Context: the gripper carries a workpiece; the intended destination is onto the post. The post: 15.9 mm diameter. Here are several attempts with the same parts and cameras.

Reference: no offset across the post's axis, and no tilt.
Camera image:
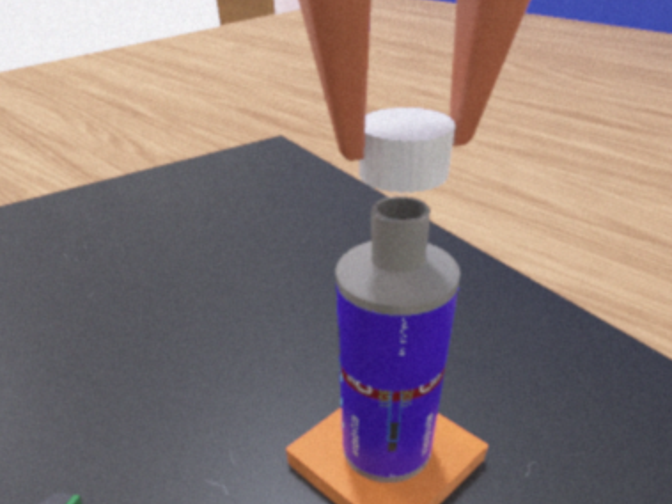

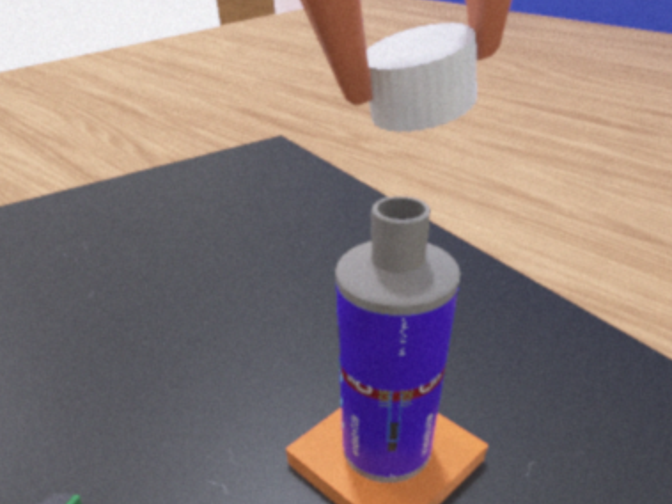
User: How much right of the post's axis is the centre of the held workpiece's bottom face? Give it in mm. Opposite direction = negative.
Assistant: 3.6
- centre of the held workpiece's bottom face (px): (423, 107)

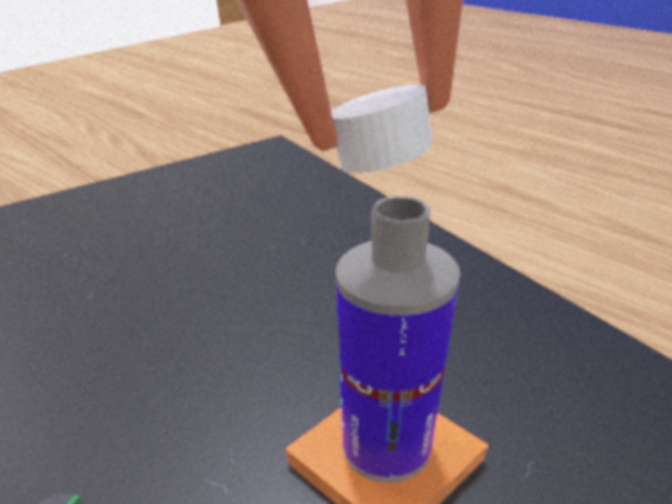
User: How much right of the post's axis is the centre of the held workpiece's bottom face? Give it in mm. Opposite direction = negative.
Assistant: -4.6
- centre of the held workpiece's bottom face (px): (386, 154)

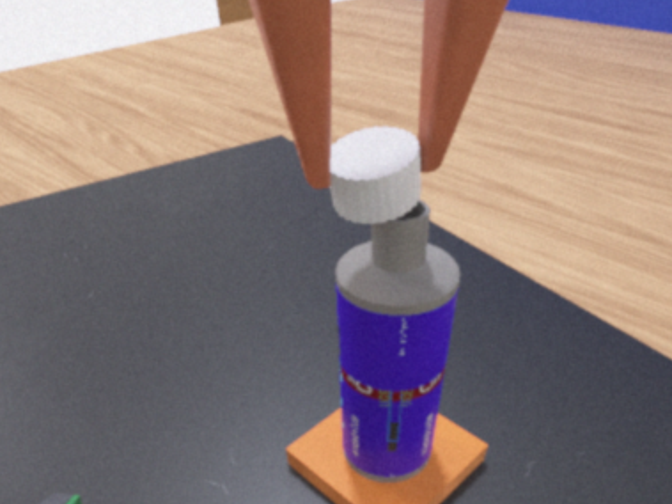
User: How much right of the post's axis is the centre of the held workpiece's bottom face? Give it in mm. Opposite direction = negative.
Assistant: -6.6
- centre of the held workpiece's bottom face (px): (376, 196)

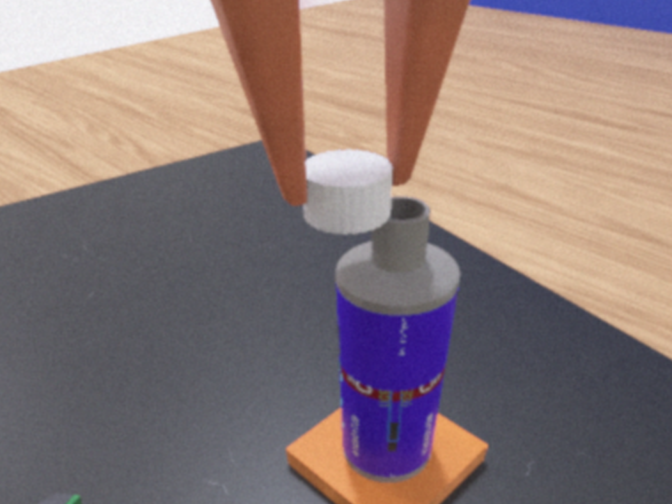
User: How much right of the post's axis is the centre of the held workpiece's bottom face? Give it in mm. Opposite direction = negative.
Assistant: -14.6
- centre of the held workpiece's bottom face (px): (347, 213)

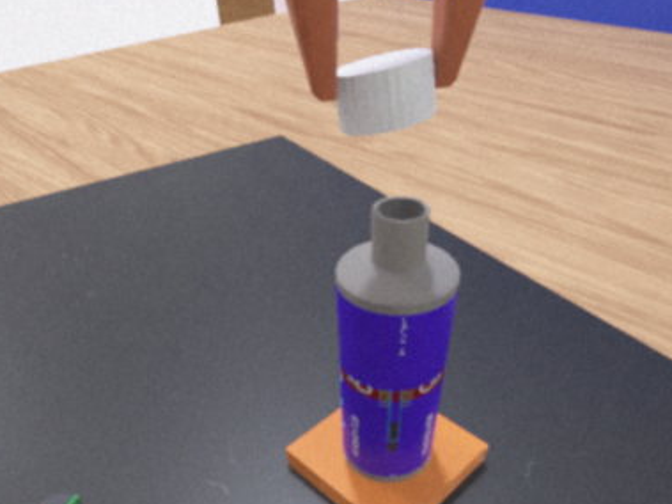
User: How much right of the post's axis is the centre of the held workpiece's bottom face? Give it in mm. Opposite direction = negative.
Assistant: -4.5
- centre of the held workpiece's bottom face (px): (388, 120)

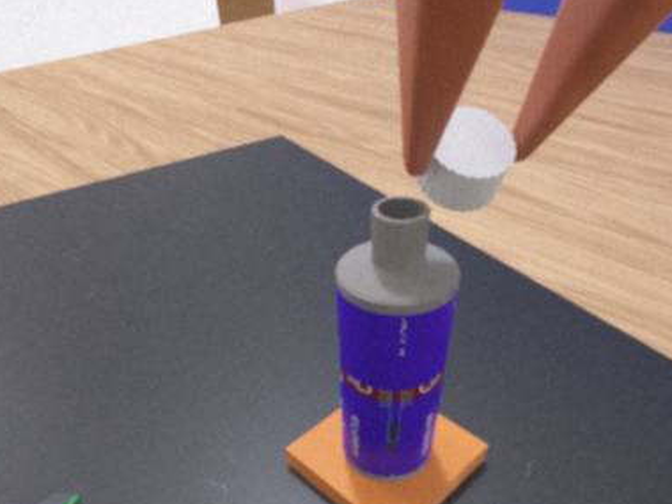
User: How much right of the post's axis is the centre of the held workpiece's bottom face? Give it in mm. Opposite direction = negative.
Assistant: 13.9
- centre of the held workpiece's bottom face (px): (456, 177)

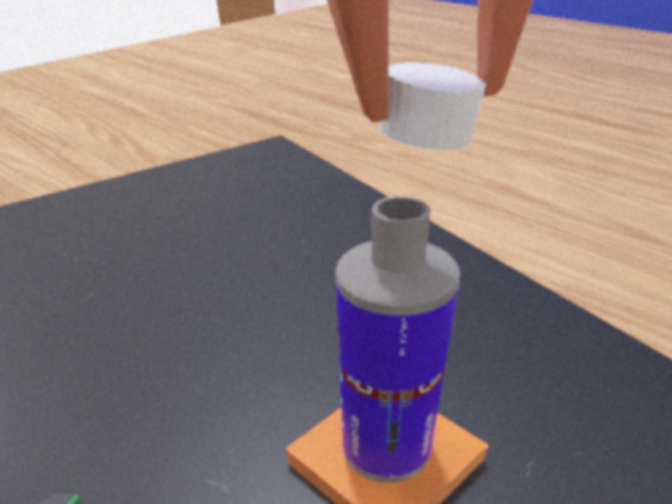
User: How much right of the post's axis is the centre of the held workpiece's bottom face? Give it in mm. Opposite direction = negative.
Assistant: 4.8
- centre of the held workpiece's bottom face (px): (425, 132)
